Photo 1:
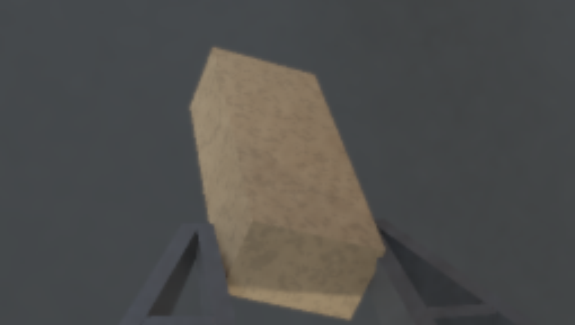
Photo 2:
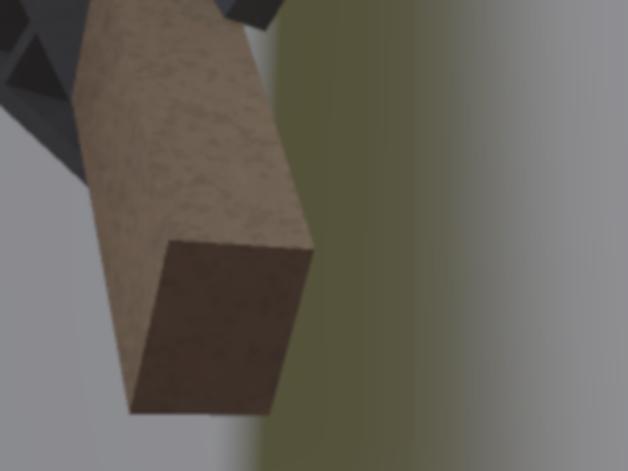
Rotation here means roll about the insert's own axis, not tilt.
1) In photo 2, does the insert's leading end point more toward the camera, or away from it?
toward

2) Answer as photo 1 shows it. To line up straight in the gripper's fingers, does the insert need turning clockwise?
no

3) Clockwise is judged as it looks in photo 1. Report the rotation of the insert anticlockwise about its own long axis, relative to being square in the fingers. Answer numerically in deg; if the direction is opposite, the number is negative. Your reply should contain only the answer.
-17

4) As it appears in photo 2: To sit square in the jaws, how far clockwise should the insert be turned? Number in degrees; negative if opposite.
+17
